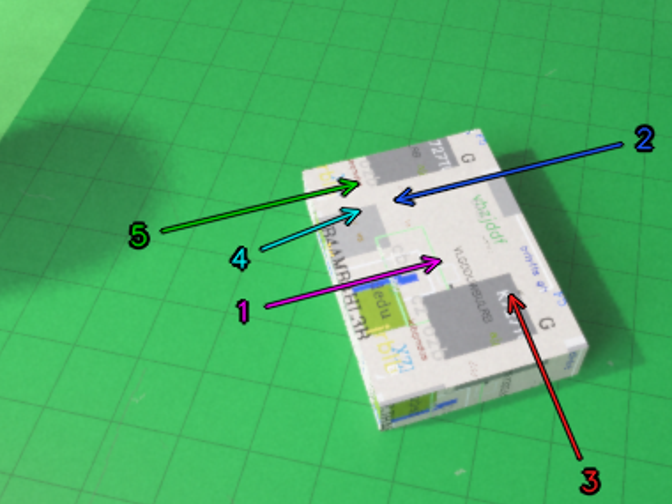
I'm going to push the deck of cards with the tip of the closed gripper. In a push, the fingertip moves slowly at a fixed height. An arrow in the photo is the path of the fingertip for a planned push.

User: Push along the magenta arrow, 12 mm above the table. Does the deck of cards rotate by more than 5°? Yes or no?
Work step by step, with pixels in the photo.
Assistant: The push goes from [266, 306] to [438, 261].
In the photo, it goes mostly right.
The center of mass is at [434, 268]. Projected to the push's height, it's at [434, 262].
The push's line passes through the center of mass.
Pushing right, through the center of mass, slides it with almost no turn.
Answer: No
